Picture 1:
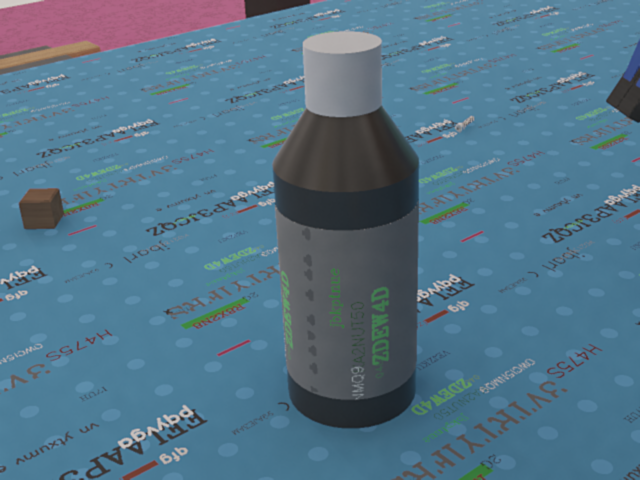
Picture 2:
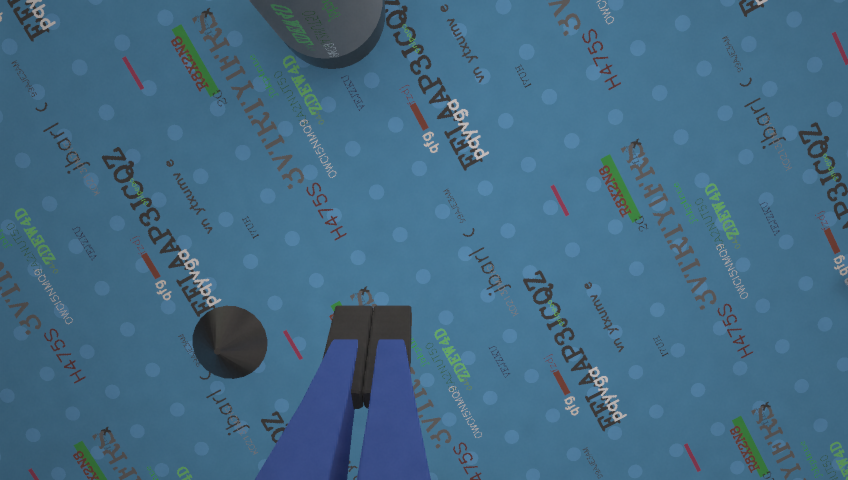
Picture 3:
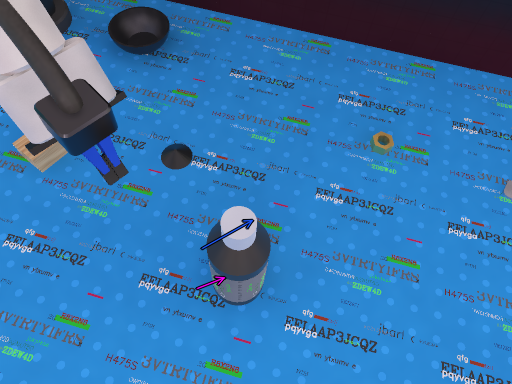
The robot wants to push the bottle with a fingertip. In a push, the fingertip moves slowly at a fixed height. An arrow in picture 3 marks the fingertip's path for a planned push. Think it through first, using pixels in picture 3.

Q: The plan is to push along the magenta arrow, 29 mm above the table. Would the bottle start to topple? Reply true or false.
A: Center of mass: [238, 260]
Path: [196, 288] to [224, 277]
The push is 29 mm up, and the edge of the base is 28 mm past the center of mass.
Tipping takes table friction over about 1.0, and most tables have less.
Answer: false
